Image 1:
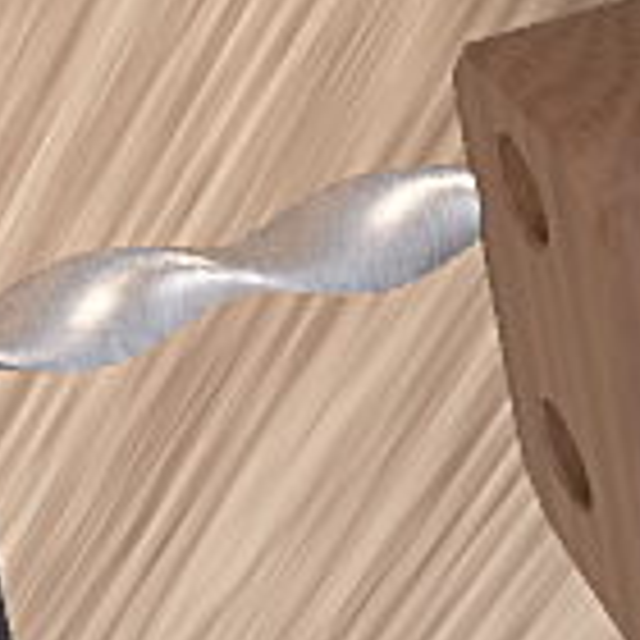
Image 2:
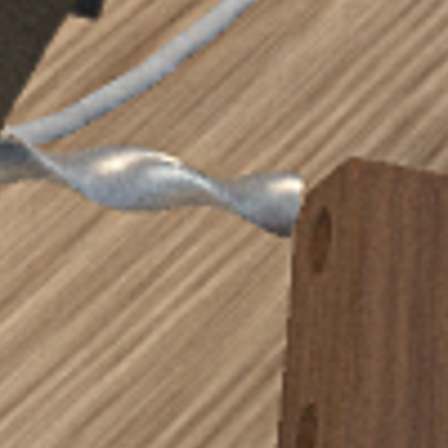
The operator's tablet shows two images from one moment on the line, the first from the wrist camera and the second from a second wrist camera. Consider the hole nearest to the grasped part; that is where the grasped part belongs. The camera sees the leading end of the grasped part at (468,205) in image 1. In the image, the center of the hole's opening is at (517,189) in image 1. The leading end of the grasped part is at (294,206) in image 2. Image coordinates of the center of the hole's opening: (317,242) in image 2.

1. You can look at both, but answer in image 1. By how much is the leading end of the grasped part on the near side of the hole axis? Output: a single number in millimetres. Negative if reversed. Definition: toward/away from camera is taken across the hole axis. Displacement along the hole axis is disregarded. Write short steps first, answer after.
Image 1: leading end at (468,205), hole at (517,189)
Image 2: leading end at (294,206), hole at (317,242)
Let g be the gap along the axis, d the offset away from image 1's camera, and s the offset downward in image 1
s ≈ 0.2 mm
In image 1 it looks 3.9 mm out along the axis: 0.96 g + 0.26 d = 3.9
In image 2 it looks -4.7 mm across the axis (down is positive): 0.8 d + 0.6 s = -4.7
Solving: g = 5.7 mm, d = -6.0 mm
So: 6.0
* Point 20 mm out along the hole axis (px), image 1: (287,252)
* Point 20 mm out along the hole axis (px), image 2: (191,222)
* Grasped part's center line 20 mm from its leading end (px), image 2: (163,184)
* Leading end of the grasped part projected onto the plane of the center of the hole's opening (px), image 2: (330,212)
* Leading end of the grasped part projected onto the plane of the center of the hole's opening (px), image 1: (538,186)
